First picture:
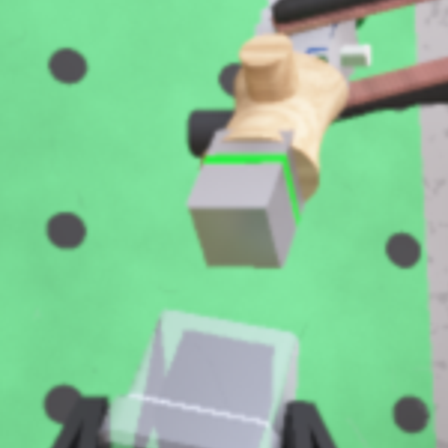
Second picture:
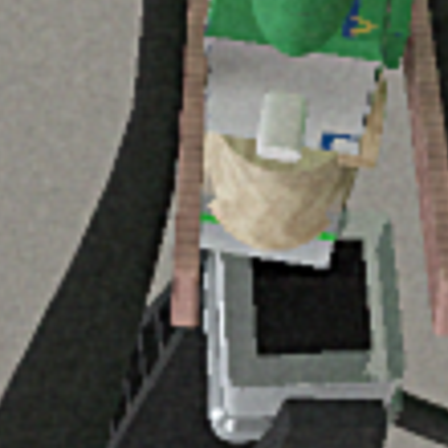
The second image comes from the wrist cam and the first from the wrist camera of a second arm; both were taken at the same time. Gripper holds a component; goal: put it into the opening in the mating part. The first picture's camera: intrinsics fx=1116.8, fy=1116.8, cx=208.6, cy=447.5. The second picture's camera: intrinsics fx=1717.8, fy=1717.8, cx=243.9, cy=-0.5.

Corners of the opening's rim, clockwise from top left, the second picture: [249, 243], [363, 238], [373, 350], [256, 356]
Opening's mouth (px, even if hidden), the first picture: [229, 366]
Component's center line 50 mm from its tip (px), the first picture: [306, 46]
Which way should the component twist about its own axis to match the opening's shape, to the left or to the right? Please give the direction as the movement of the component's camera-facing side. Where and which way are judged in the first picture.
Right
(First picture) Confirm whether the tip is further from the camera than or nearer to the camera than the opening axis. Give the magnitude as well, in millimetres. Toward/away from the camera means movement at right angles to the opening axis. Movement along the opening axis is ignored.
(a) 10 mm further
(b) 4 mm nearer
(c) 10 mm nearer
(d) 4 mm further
b
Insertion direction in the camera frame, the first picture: [-0.27, 0.79, -0.55]
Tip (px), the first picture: [234, 238]
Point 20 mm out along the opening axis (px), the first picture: [263, 271]
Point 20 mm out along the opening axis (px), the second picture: [323, 244]
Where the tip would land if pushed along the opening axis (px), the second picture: [264, 258]
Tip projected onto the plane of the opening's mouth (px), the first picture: [197, 338]
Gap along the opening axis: 21 mm
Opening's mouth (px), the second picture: [310, 296]
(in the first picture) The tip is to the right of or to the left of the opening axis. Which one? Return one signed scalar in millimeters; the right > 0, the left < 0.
-6
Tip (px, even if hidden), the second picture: [272, 200]
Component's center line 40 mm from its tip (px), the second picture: [294, 46]
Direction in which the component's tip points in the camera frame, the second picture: [-0.03, 0.43, 0.90]
